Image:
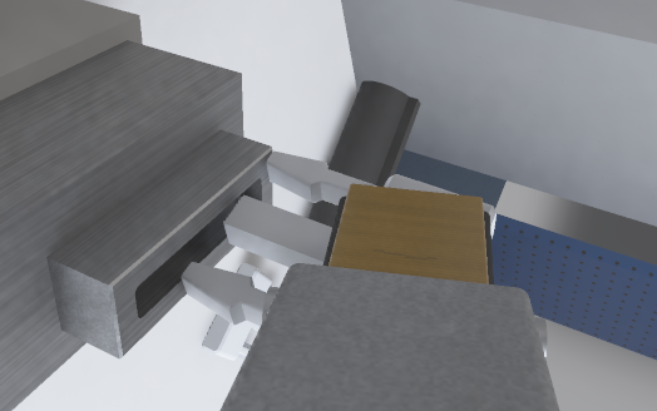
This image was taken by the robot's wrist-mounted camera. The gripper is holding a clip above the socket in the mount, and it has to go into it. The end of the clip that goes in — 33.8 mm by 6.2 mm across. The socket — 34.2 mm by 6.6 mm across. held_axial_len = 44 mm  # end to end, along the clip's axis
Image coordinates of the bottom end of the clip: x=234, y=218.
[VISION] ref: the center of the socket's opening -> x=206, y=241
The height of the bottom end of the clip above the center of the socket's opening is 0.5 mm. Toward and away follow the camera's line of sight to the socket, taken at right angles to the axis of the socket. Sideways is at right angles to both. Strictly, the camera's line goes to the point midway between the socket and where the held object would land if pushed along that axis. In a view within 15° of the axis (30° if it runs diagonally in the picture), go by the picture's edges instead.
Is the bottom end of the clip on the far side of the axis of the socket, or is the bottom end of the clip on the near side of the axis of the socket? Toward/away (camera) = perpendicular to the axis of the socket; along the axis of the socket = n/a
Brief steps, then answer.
Leading end at x=234, y=218, socket at x=206, y=241
Gap along the axis ≈ 0.5 mm
Pushed straight in, it lands at x=232, y=217
Its miss has a component of 14.1 px to the far side
Scale that way ≈ 2.74 px/mm
Offset = 14.1 / 2.74 = 5.1 mm
Answer: Far side
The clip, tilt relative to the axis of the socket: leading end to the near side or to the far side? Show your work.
Leading end at x=234, y=218
10 mm back along its center line: x=281, y=236
If it were straight, that would be at x=281, y=236
The difference has a component of 1.0 px to the far side
At about 2.32 px/mm, that's 1.0 / 2.32 = 0.4 mm
Its rear end leans asin(0.4 / 10) = 2° that way, so its leading end points to the near side
Answer: Near side
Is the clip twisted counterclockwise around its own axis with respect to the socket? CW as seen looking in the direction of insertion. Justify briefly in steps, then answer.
Across its leading end, its midline runs from x=184, y=286 to x=276, y=160
Matched to the socket, that would run from x=181, y=270 to x=277, y=175
So it's rolled about 16° counterclockwise
Answer: Yes
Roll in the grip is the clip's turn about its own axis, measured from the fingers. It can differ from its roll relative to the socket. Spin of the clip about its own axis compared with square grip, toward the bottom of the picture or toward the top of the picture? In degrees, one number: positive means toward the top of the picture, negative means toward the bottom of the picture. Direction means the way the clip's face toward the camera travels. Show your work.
Across its leading end, its midline runs from x=184, y=286 to x=276, y=160
Square in the fingers, that would run from x=181, y=270 to x=277, y=175
So it's rolled about 16° toward the bottom of the picture
Answer: -16
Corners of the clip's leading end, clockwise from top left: x=274, y=149, x=278, y=170, x=188, y=296, x=180, y=276
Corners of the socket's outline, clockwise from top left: x=134, y=289, x=261, y=176, x=262, y=203, x=138, y=321
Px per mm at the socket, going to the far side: 2.9
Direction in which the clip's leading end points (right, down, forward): [-0.91, -0.26, 0.32]
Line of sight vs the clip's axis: 64 deg
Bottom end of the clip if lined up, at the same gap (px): x=208, y=242
